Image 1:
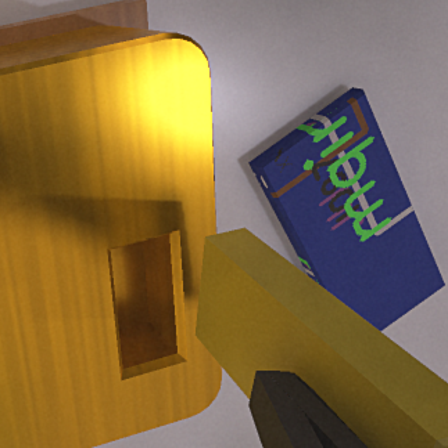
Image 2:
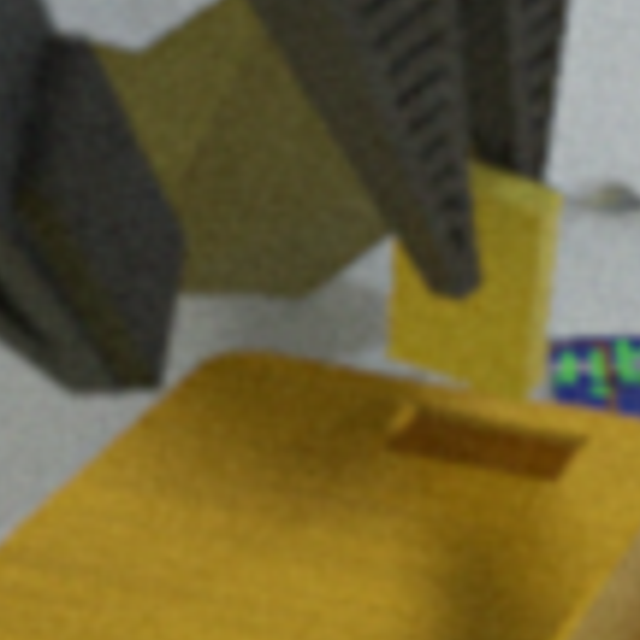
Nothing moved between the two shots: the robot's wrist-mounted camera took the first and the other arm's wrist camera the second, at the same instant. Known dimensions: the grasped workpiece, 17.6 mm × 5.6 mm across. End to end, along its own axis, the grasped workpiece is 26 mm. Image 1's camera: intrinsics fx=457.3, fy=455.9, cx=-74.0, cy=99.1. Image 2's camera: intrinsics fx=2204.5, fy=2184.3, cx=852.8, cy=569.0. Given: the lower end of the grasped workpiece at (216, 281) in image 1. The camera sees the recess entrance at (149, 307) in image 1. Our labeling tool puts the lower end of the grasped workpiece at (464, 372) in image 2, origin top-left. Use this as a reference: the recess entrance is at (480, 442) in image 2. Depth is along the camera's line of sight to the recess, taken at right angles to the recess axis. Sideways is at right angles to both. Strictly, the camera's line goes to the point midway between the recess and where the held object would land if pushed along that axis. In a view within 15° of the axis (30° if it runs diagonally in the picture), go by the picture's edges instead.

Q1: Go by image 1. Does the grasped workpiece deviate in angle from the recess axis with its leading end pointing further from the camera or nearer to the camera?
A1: nearer

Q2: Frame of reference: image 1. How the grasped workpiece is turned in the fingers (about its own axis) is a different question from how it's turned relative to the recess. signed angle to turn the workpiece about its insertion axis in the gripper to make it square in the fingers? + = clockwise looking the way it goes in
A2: +9°

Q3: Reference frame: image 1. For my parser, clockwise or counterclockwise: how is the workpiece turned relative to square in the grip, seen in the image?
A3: counterclockwise

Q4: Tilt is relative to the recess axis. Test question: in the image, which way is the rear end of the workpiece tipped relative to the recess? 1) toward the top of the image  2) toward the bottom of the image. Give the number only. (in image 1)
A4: 2

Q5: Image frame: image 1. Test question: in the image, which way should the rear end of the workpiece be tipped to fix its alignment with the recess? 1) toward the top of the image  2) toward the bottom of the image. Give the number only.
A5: 1

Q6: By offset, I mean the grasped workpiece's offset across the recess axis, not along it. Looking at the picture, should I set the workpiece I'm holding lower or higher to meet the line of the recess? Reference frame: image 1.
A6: lower
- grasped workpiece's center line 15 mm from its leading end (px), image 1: (319, 382)
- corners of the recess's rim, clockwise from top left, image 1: (113, 253), (173, 237), (181, 357), (126, 374)
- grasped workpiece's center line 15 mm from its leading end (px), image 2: (473, 263)
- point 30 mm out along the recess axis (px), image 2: (467, 206)
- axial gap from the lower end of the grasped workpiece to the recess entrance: 4.2 mm
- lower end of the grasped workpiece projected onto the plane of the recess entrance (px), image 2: (466, 403)
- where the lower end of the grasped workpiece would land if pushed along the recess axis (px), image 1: (195, 264)

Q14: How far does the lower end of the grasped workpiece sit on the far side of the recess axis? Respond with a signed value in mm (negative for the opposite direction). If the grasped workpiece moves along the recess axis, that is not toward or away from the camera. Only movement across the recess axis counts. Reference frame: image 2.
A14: 9.1

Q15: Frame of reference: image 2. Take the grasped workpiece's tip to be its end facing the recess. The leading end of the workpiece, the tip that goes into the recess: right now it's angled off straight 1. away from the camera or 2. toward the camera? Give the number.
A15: 1
